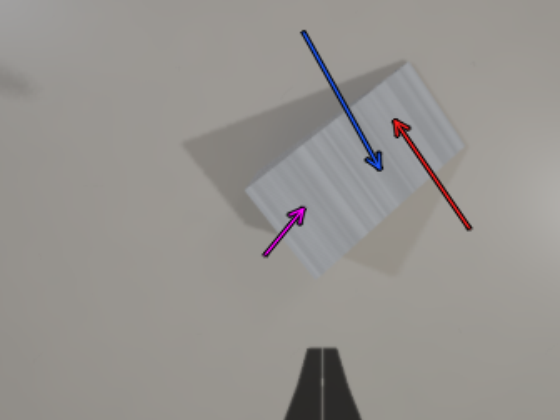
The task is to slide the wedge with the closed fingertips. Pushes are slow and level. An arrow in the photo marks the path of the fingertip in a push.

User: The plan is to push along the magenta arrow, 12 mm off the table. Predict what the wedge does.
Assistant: It slides along with almost no turn.
